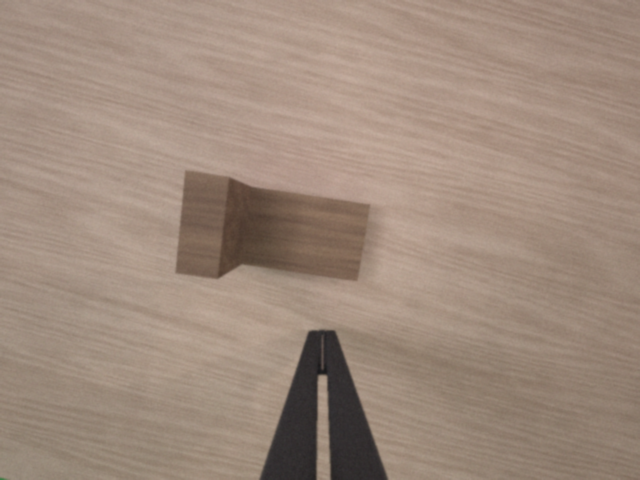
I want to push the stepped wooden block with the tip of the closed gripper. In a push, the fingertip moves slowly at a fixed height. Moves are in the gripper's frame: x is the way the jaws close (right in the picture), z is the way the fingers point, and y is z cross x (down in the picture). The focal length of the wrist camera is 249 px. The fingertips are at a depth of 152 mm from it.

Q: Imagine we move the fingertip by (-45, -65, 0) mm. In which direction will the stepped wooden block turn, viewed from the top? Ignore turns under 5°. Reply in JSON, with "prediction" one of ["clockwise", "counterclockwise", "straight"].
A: {"prediction": "clockwise"}
